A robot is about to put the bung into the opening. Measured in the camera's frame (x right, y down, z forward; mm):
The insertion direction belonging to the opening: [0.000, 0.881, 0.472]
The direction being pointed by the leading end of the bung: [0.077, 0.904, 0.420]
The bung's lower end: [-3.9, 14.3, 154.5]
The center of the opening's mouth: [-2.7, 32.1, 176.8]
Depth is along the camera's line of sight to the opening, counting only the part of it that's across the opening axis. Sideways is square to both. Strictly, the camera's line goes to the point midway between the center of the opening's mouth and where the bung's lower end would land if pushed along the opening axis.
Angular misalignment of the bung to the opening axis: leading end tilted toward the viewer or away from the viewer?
Toward

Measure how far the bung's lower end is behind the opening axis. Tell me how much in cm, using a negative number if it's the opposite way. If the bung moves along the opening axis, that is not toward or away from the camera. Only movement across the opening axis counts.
-1.1

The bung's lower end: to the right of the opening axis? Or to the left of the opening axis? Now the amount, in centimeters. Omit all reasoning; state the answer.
0.2 cm left

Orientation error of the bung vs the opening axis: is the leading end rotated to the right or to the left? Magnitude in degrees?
4° right
